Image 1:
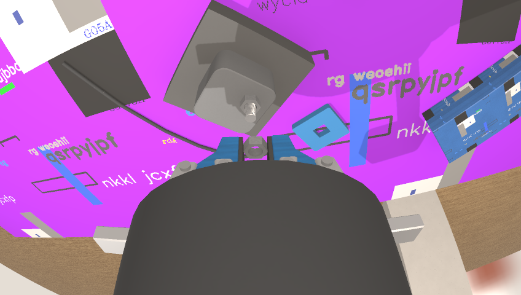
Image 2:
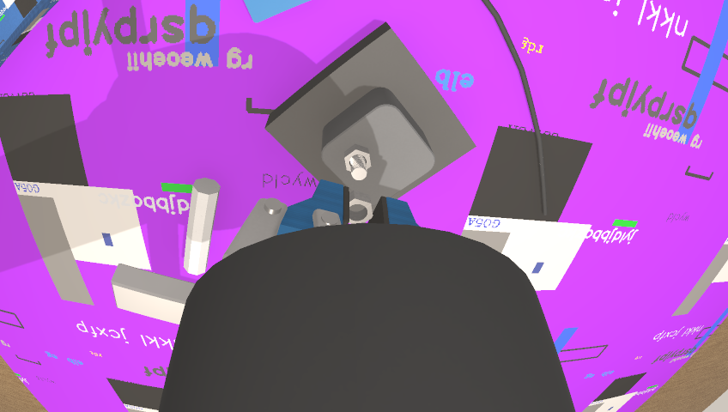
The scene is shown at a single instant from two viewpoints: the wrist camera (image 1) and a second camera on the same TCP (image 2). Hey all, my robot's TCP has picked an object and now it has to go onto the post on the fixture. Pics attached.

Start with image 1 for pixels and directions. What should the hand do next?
Shift the object 2 mm left and 1 mm away from the camera. Then guide it straight on.
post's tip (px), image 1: (250, 118)
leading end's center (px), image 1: (255, 143)
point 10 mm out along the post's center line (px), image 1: (250, 132)
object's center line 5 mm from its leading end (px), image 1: (255, 151)
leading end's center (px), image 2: (356, 203)
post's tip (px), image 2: (359, 174)
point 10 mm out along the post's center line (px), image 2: (361, 188)
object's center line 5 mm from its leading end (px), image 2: (357, 212)
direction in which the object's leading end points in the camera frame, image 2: [-0.07, -0.58, 0.81]
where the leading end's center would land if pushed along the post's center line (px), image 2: (353, 174)
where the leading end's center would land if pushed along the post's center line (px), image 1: (254, 117)
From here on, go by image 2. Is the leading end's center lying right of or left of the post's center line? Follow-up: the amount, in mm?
left, 2 mm
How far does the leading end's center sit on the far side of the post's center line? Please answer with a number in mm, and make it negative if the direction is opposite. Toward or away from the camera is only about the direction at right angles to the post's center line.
0
